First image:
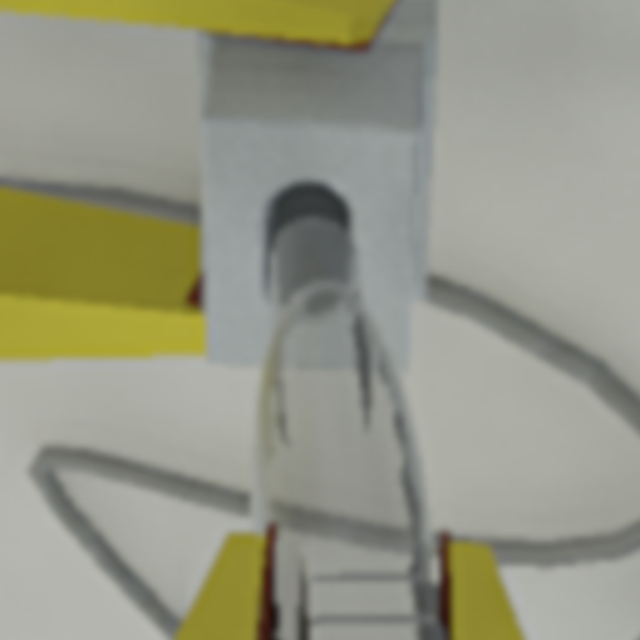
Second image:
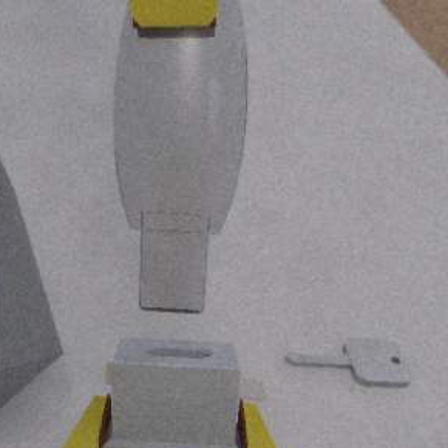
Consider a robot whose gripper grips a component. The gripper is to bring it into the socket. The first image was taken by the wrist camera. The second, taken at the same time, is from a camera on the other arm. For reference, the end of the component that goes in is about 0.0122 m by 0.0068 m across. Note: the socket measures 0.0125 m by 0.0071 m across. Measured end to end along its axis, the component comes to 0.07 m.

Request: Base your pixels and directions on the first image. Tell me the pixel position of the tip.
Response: (312, 282)
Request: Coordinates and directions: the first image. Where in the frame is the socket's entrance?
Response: (309, 252)
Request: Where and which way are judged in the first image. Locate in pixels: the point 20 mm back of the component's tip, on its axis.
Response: (328, 417)
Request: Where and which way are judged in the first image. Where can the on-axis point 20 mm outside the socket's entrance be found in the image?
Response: (298, 379)
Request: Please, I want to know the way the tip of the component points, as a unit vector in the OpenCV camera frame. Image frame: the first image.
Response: [-0.08, -0.65, 0.75]
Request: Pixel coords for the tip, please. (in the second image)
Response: (171, 310)
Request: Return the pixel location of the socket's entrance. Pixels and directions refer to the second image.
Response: (177, 351)
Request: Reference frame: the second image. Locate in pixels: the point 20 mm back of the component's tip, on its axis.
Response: (176, 195)
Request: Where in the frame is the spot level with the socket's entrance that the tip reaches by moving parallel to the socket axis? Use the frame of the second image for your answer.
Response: (169, 350)
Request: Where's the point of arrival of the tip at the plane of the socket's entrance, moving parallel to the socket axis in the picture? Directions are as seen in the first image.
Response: (316, 236)
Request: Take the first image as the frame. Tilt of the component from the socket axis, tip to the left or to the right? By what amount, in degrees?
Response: left, 5°
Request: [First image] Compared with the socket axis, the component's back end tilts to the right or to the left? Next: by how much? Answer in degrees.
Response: right, 5°
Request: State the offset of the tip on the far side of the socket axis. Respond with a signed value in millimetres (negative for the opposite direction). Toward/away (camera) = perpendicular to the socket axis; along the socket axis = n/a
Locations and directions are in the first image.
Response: -1.5
